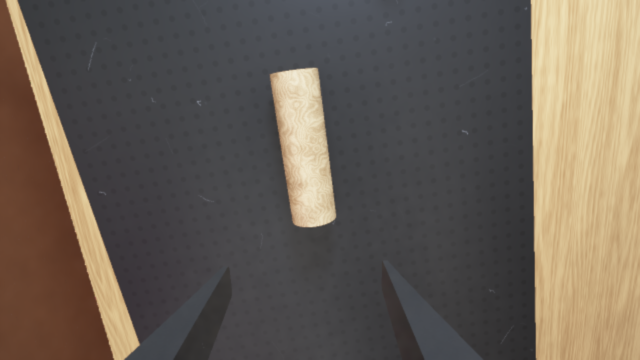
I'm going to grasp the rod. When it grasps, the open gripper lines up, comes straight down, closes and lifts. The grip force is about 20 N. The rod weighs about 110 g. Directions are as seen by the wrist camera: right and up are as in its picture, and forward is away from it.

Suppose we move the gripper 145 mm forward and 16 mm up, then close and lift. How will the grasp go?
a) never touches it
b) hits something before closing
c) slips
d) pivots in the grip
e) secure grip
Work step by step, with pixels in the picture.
Open fingertips: (271, 218) and (354, 215)
Their height above the table: 23 mm
Way in: clear.
The fingers overlap it by 19 mm from their tips.
Width at the pads: 41 mm
Once gripped, the pads press on it about 5° from head-on.
Weight: about 110 g
Center of mass: (304, 148), 64 mm horizontally from the middle of where it's gripped
The pads can hold that.
Answer: e

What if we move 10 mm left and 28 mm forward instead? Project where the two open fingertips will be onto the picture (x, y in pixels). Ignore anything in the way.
(226, 266) and (357, 261)

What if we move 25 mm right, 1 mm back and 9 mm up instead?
(279, 262) and (430, 257)

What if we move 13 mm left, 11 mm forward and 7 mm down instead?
(212, 286) and (355, 281)

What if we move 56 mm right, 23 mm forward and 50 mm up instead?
(336, 183) and (470, 178)

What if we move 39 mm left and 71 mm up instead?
(156, 144) and (307, 138)

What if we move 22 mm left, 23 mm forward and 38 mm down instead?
(203, 332) and (337, 327)

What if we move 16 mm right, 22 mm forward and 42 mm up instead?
(268, 197) and (402, 192)
